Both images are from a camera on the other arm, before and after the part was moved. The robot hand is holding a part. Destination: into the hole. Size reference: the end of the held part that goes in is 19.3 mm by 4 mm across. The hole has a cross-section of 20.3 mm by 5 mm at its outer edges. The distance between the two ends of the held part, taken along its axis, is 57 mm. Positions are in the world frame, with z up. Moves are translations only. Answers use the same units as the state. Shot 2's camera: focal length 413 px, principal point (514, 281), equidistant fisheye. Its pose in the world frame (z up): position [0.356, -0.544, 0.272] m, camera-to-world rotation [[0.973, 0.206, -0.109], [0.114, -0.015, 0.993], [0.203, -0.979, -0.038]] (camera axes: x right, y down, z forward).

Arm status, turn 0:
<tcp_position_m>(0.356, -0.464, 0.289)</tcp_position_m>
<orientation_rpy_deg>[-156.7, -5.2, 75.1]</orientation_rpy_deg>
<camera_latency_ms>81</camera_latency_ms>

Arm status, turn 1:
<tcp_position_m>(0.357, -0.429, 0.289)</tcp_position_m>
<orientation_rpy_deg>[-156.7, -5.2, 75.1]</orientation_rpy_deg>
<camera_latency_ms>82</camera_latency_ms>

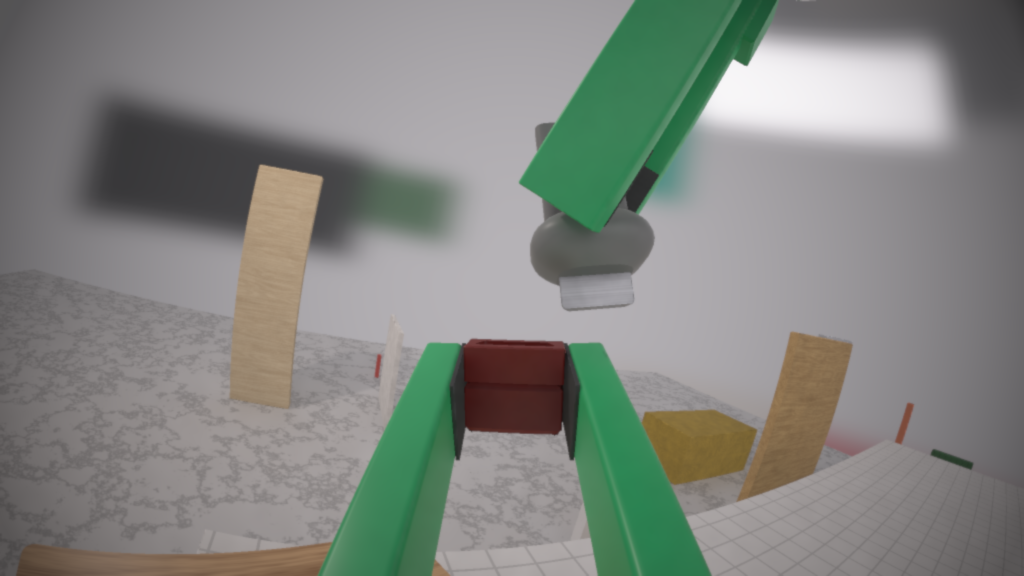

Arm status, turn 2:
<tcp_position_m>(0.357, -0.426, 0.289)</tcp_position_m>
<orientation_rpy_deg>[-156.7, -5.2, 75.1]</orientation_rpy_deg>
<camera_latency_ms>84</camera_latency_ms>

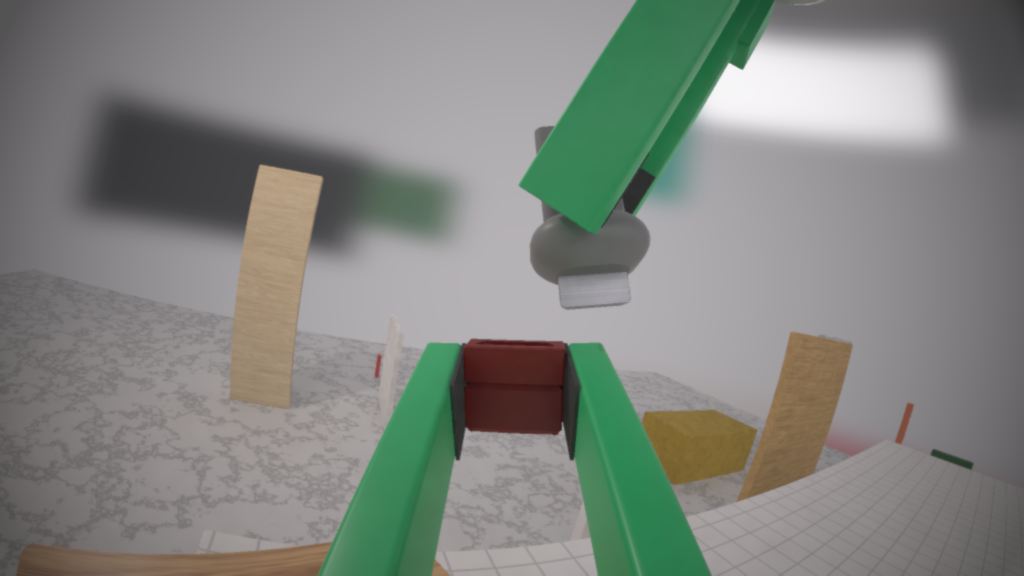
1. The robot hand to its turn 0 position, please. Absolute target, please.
(0.356, -0.464, 0.289)
